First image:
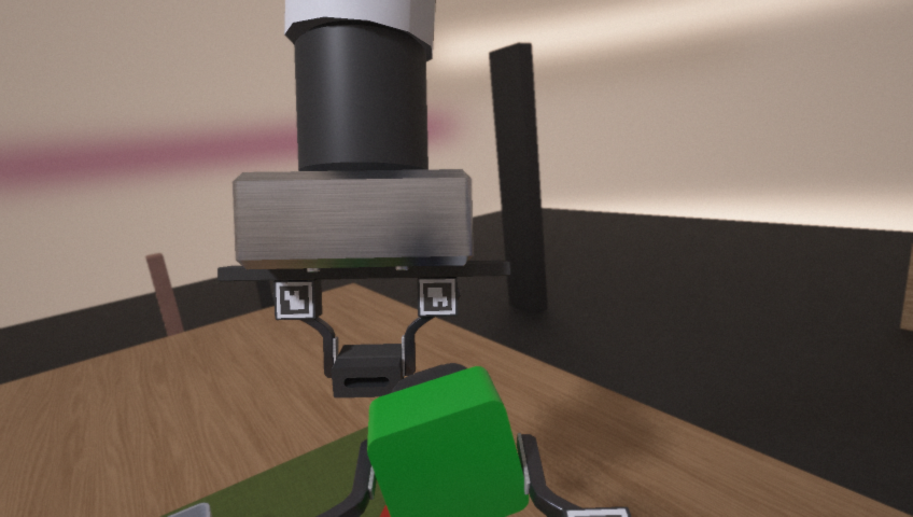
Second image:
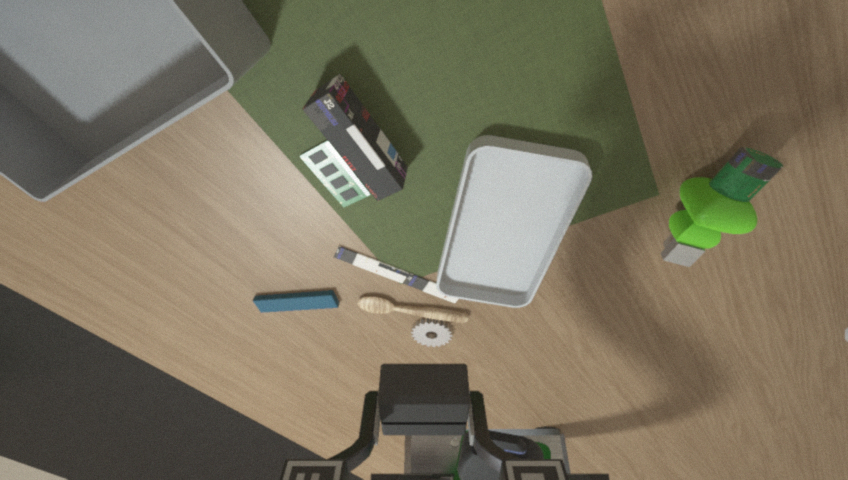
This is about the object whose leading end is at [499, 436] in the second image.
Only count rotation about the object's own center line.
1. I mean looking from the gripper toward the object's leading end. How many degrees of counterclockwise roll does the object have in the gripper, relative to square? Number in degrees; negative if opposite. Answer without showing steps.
+14

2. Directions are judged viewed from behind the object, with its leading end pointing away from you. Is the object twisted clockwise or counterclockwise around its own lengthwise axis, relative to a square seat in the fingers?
Counterclockwise

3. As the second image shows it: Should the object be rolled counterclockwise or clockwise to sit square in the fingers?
Counterclockwise

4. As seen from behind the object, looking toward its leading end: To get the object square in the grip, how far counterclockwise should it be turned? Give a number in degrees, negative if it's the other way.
-14
